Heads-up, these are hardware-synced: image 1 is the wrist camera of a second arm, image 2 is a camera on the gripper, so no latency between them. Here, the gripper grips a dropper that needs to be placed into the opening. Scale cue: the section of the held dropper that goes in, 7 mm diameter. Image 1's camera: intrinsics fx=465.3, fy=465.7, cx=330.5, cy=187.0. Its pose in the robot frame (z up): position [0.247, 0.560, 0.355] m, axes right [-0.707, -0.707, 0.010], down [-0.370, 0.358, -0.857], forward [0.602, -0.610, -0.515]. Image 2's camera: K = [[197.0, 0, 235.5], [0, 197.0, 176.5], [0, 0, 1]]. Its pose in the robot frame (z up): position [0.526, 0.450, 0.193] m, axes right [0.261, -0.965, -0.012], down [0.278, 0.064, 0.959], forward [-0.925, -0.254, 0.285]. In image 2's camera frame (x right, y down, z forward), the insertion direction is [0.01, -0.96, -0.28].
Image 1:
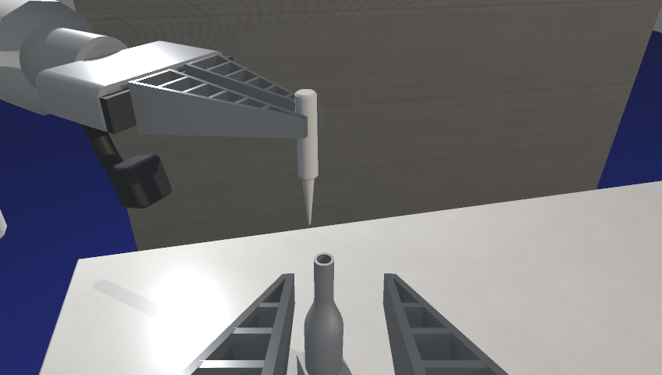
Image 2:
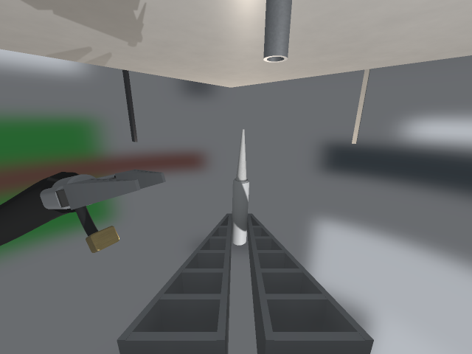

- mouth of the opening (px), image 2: [275, 59]

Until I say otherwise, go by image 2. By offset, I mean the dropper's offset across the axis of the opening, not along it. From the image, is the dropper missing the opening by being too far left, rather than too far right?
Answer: Yes

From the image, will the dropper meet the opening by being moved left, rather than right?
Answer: No
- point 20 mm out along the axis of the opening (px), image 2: [273, 98]
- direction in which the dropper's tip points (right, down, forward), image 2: [0.03, -0.96, -0.28]
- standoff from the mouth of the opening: 38.0 mm
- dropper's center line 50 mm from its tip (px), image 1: [307, 145]
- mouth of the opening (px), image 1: [324, 259]
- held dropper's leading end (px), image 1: [309, 223]
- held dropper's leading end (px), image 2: [243, 129]
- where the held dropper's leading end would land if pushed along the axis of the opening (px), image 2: [244, 58]
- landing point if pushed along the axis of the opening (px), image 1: [310, 274]
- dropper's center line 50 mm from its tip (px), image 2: [240, 204]
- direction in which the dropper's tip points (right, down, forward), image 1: [0.00, 0.85, 0.53]
